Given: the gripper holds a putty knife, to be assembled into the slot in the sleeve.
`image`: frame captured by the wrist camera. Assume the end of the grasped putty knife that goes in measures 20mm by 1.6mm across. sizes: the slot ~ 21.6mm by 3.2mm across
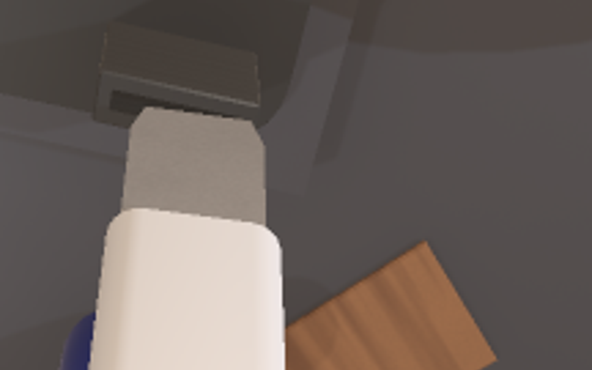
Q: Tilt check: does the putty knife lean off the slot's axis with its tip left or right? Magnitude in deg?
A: 0.9° right

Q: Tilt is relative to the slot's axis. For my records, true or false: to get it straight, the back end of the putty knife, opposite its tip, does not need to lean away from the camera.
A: True

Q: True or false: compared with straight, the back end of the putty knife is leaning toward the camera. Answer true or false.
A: false

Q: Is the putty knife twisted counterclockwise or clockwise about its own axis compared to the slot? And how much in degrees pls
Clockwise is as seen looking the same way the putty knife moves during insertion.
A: 4.4° counterclockwise

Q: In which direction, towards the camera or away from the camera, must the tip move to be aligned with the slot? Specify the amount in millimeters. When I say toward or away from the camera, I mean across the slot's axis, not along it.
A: 3.6 mm away

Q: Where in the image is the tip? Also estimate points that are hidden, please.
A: (198,116)

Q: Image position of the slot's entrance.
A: (176,113)

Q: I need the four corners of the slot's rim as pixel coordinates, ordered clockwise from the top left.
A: (112,89), (243,118), (238,138), (108,109)

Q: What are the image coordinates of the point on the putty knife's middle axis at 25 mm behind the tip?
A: (194,198)

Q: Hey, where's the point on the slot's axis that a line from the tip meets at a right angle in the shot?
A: (174,139)

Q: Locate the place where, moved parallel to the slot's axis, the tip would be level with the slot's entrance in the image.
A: (198,91)

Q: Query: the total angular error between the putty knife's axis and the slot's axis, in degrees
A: 6.1
